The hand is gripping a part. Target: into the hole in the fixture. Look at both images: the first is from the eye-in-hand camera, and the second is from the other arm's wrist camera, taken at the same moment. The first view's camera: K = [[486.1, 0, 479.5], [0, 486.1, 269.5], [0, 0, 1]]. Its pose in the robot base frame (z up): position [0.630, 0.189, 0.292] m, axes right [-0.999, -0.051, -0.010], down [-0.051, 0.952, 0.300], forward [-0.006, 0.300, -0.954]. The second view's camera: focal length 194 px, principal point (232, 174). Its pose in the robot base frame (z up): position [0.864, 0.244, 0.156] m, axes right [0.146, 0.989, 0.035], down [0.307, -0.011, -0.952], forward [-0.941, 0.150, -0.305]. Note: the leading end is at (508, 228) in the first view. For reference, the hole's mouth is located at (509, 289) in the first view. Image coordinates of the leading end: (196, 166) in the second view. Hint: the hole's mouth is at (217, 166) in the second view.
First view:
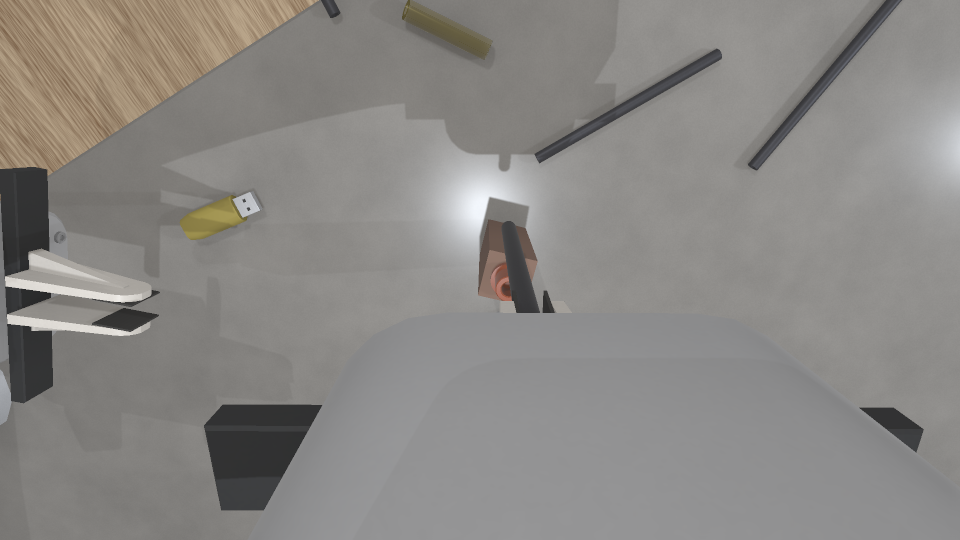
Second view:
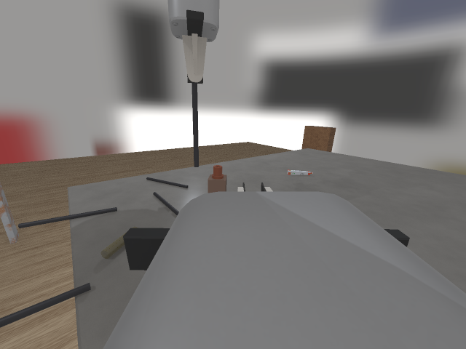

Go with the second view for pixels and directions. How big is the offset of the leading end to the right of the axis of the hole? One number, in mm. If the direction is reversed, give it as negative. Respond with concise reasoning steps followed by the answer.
Leading end at (196, 166), hole at (217, 166)
Gap along the axis ≈ 0.2 mm
Pushed straight in, it lands at (196, 166)
Its miss has a component of 21.3 px left
Scale that way ≈ 0.77 px/mm
Offset = 21.3 / 0.77 = 27.7 mm
Answer: -27.7
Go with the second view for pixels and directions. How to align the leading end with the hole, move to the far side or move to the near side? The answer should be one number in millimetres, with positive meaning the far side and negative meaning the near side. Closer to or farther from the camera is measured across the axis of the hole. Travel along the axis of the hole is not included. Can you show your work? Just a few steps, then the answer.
The second view: leading end at (196, 166), hole at (217, 166)
The first view: leading end at (508, 228), hole at (509, 289)
Let g be the gap along the axis, d the offset away from the second view's camera, and s the offset to the right in the second view
s ≈ -27.9 mm
In the second view it looks -1.0 mm out along the axis: 0.96 g + 0.27 d + 0.01 s = -1.0
In the first view it looks 3.5 mm across the axis (right is positive): 0.98 d - 0.22 s = 3.5
Solving: g = 0.0 mm, d = -2.7 mm
Answer: +2.7
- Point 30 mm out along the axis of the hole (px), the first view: (512, 315)
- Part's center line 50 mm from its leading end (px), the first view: (515, 261)
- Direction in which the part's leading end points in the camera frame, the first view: [0.01, -0.30, 0.95]
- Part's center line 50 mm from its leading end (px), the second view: (195, 127)
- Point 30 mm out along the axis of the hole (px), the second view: (218, 143)
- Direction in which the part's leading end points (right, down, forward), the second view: [-0.04, 0.95, 0.30]
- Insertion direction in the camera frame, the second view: [-0.04, 0.95, 0.30]
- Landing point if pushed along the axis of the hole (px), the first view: (508, 228)
